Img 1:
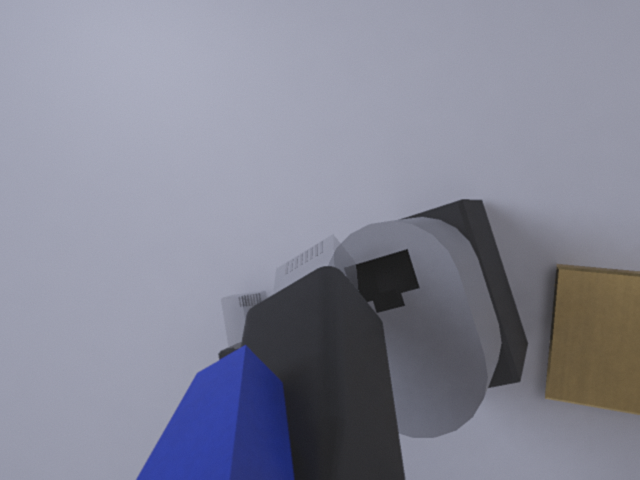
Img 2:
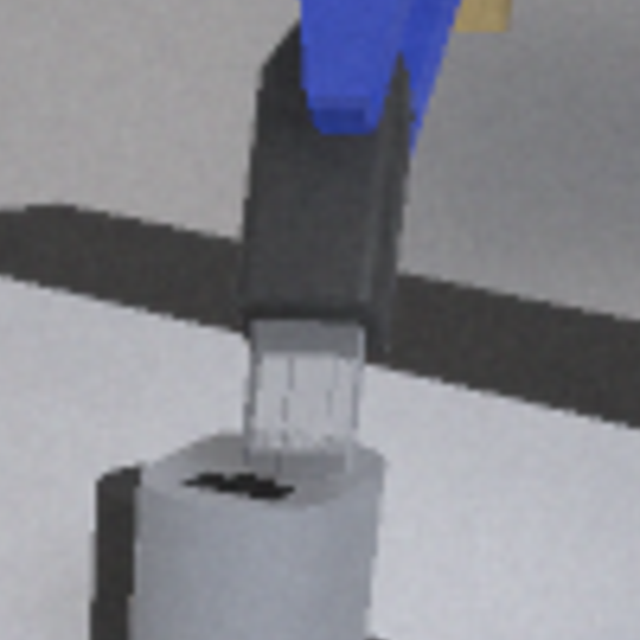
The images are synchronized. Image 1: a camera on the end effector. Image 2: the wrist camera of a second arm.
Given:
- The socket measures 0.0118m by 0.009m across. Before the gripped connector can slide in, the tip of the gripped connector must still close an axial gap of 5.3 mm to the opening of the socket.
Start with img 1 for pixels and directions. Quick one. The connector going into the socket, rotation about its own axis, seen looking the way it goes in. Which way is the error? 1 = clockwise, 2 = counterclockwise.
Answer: 2

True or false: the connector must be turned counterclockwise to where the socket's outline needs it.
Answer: False

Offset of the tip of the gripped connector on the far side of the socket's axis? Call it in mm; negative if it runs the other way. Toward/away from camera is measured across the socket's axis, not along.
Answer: 8

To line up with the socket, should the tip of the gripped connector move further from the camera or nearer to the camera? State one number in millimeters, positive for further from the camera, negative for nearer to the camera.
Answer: -8

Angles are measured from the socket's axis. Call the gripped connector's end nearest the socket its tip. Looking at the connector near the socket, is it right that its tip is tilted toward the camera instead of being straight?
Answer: No

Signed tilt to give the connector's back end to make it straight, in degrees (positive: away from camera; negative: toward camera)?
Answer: +11°

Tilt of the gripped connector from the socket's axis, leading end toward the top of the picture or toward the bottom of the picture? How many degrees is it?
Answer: 32° up

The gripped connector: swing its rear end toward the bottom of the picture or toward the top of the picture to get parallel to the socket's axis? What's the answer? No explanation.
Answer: up
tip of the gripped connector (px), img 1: (315, 264)
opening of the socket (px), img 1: (381, 277)
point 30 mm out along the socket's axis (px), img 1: (312, 307)
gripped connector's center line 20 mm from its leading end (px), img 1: (314, 342)
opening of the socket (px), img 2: (239, 486)
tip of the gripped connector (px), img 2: (295, 463)
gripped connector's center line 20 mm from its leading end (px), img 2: (316, 287)
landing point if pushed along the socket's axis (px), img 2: (291, 510)
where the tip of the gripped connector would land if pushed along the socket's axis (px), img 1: (327, 261)

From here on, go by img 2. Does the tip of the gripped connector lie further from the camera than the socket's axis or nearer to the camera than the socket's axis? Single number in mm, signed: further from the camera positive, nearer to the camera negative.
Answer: -8

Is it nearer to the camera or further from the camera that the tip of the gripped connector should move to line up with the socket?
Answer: further
